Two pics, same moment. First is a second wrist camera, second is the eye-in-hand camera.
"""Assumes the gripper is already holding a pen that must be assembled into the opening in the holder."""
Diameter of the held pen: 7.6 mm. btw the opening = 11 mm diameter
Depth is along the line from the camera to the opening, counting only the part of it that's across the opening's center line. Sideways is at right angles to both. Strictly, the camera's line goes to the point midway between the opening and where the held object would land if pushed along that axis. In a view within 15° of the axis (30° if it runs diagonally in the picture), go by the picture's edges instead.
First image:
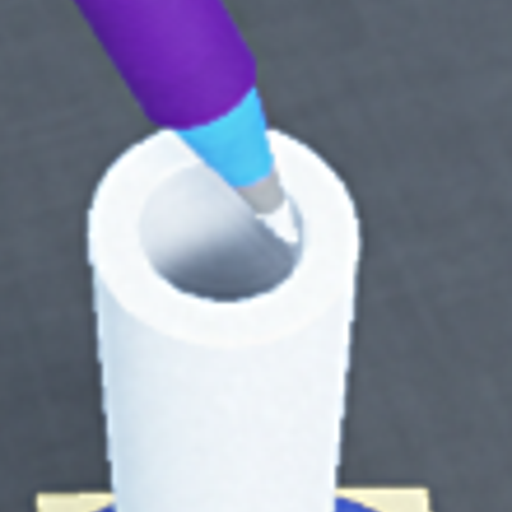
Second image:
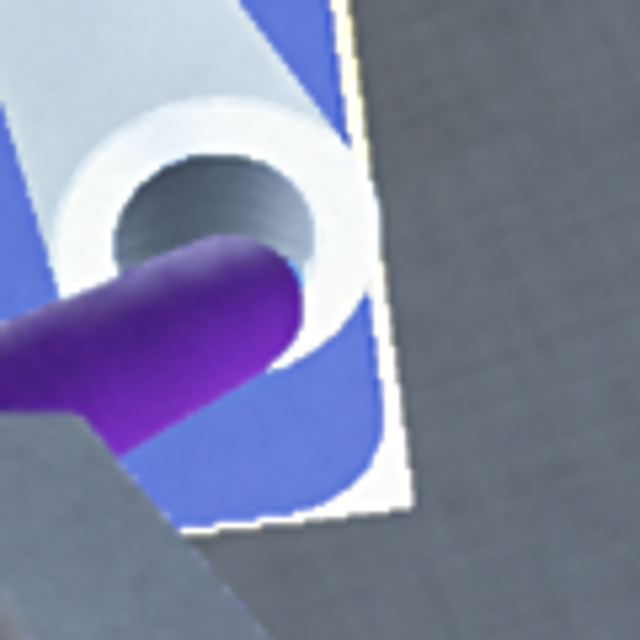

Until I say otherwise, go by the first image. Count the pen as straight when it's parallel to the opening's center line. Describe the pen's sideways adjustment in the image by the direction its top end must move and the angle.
Right, 22°

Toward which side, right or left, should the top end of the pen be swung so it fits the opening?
right

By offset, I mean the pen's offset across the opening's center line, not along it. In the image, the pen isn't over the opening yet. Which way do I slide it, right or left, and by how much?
Left, 4.5 mm

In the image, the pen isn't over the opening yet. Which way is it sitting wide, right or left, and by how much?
Right, 4.5 mm

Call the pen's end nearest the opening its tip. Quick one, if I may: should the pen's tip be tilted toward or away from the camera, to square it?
Away

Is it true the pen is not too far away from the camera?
Yes

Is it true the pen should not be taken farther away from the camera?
No

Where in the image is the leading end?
(291, 238)

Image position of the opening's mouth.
(221, 227)

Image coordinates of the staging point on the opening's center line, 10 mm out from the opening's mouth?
(221, 151)

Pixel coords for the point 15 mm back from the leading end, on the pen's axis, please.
(201, 90)

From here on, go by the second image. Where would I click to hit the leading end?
(302, 268)

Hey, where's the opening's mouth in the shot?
(213, 243)

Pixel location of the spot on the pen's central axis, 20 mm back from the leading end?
(204, 318)

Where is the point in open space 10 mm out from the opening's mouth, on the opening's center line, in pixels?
(241, 298)

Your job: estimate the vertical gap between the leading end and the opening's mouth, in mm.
1.4

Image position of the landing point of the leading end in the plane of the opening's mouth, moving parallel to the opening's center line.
(298, 261)

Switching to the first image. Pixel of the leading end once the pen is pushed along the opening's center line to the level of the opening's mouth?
(290, 249)
